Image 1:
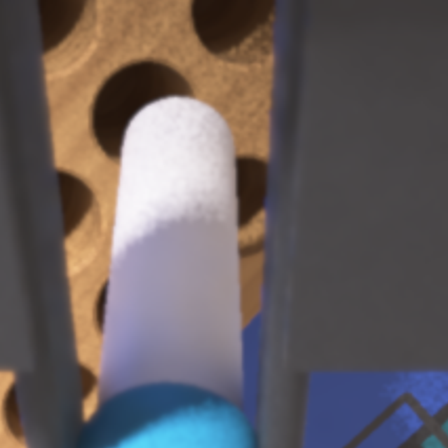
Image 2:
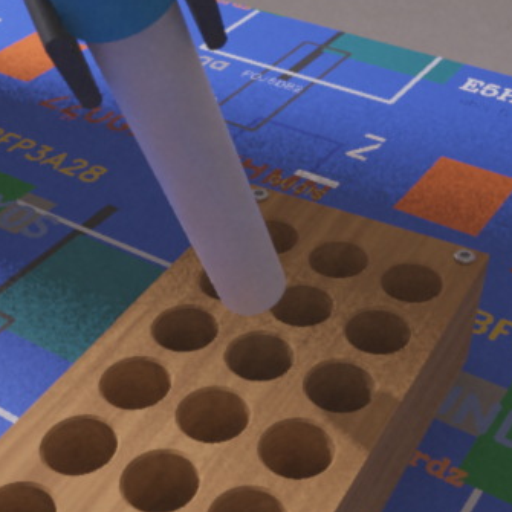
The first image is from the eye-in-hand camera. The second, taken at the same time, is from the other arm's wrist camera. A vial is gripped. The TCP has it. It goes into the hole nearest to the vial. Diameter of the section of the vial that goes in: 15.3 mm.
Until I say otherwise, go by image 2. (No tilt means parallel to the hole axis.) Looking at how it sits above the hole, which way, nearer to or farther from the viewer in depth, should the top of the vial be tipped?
Away from the viewer
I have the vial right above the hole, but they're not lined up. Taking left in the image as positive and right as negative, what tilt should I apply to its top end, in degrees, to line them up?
-13.5°
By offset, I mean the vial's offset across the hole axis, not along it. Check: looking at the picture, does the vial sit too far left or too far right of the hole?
Too far left
